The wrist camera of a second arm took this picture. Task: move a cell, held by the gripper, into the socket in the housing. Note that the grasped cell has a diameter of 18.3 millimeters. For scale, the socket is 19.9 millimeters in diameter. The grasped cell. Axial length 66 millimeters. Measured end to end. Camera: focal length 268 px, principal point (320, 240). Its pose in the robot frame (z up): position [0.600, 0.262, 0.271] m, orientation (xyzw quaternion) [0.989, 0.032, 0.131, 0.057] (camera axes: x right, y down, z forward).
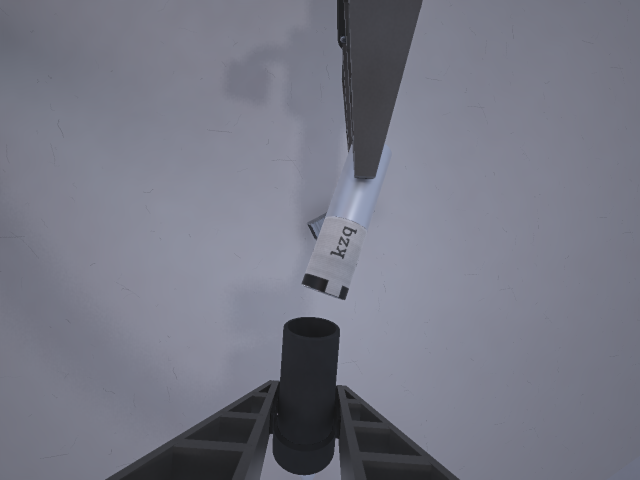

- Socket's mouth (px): (311, 326)
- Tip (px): (322, 293)
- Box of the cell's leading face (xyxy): [300, 285, 345, 300]
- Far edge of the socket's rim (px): (312, 317)
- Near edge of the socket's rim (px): (310, 337)
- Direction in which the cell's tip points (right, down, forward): [-0.33, 0.92, -0.20]
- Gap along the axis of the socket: 15.2 mm
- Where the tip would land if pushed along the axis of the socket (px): (320, 330)
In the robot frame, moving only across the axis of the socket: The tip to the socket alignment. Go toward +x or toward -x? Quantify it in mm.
-x, 2.3 mm
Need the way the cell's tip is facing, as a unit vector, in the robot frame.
[-0.32, -0.92, 0.22]
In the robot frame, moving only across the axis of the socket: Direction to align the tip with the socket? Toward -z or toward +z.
-z
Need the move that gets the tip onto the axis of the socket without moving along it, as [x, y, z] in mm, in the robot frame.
[-2.3, -0.1, -4.1]
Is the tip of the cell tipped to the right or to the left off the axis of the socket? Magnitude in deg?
Left, 15°
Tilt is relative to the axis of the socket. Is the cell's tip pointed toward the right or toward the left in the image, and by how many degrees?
Toward the left, 15°
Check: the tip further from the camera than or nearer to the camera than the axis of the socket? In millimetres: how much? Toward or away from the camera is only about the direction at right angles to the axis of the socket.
Nearer, 3.3 mm
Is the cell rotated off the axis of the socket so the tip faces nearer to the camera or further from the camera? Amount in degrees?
Nearer, 16°
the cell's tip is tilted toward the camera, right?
yes
